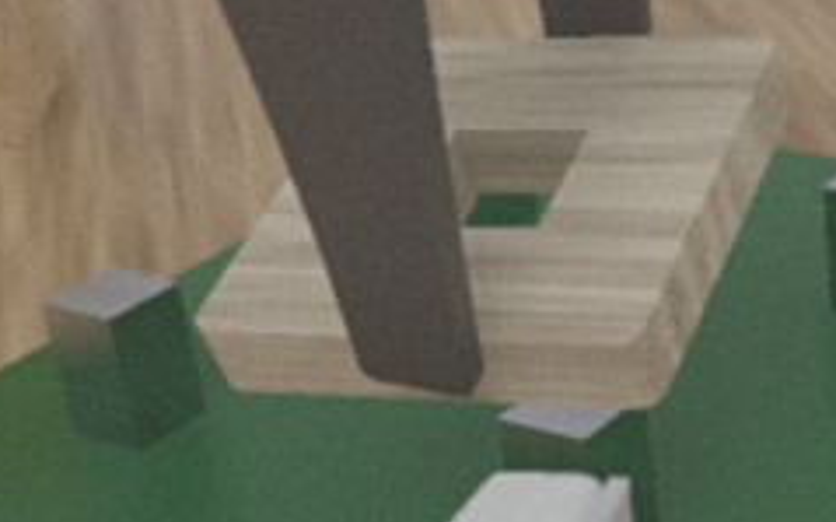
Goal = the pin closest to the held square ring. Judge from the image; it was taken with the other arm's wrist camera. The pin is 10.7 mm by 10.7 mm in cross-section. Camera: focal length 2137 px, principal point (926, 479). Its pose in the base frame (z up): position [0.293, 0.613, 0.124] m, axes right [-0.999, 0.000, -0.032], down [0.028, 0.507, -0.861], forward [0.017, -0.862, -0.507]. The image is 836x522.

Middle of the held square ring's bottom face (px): (520, 240)
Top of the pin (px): (571, 405)
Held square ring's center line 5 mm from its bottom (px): (504, 201)
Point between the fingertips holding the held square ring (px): (519, 210)
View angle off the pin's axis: 62 degrees
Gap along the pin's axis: 17.6 mm
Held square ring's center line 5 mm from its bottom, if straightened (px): (513, 193)

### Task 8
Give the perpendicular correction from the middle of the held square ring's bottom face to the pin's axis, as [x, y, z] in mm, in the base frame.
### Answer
[-3.2, 1.6, 0.0]

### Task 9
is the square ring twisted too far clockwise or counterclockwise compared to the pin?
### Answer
counterclockwise

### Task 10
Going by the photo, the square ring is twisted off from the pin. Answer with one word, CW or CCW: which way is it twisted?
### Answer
CCW

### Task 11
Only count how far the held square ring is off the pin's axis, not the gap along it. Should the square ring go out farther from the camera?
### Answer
No

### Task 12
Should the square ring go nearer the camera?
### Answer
Yes

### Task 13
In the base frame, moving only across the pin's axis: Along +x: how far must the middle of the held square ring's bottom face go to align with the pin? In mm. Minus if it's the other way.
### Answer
-3.2

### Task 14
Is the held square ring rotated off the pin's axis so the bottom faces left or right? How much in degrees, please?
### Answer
Right, 11 degrees

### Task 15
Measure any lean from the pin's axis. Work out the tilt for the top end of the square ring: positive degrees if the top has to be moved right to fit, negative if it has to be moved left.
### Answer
+11°

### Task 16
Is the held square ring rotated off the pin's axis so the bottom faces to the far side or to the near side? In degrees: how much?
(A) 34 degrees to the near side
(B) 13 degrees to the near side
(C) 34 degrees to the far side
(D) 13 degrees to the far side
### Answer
D

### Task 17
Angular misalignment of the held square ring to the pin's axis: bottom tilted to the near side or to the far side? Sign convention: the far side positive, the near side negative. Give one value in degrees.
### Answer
13

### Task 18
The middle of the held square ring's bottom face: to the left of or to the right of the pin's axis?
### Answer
Left

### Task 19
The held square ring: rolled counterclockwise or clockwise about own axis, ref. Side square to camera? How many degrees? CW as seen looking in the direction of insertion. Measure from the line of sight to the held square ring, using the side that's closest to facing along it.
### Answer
Clockwise, 35 degrees
